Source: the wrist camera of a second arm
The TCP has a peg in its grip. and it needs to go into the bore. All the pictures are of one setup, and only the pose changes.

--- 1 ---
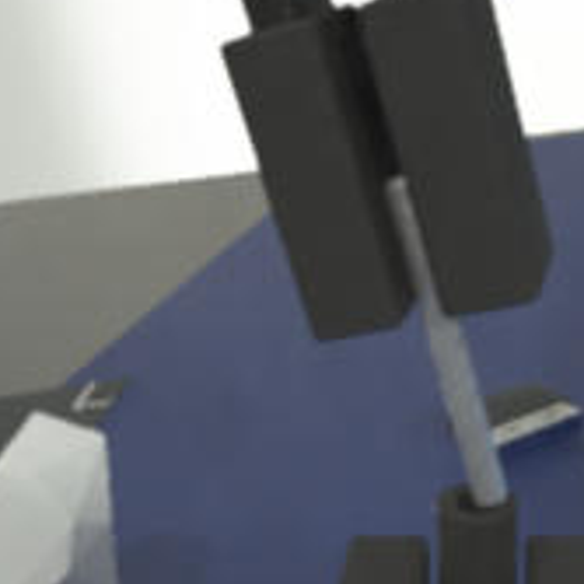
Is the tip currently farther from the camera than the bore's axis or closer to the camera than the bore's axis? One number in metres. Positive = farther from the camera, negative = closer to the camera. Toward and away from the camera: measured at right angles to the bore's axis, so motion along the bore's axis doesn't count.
-0.0002
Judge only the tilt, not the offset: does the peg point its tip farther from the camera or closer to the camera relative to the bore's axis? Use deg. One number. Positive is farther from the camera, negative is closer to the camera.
-0.8
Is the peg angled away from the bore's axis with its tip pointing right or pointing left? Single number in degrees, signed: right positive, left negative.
14.2
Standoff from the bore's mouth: 0.0006 m

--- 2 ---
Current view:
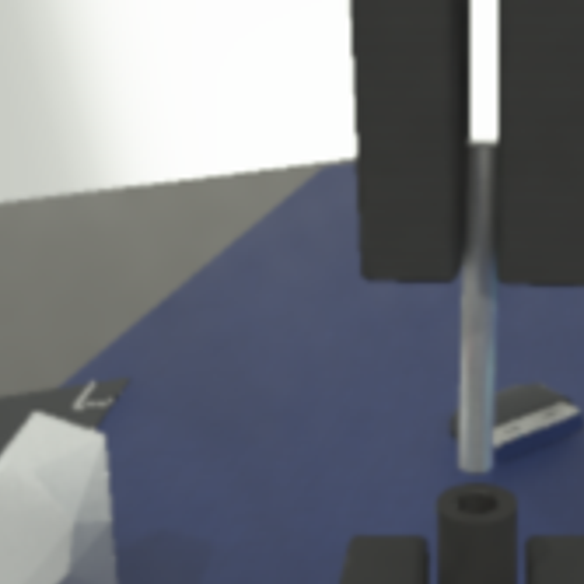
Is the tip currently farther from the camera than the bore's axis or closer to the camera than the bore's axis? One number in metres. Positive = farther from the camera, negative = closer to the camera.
0.0037
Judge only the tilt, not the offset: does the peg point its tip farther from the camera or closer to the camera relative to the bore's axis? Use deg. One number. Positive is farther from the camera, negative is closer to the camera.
0.0
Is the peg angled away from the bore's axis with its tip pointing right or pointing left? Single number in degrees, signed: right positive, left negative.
-1.5
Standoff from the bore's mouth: 0.0029 m
